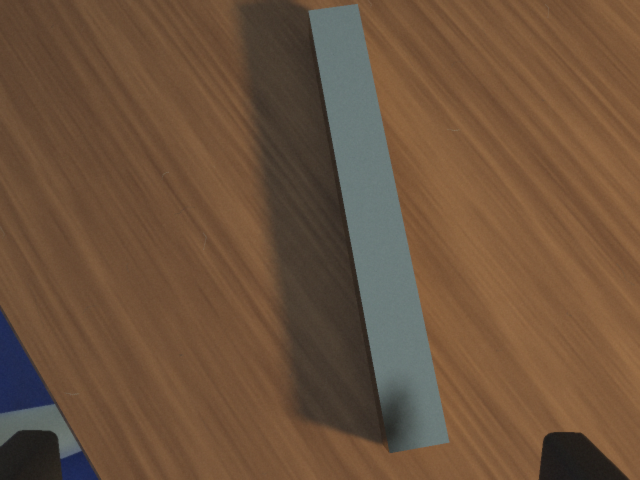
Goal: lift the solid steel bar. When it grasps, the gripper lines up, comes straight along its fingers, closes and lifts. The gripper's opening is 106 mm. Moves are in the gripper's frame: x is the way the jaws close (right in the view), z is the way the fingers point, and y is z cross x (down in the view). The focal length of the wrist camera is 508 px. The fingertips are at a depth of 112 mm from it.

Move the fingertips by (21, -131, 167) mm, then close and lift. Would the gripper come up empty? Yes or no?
Yes
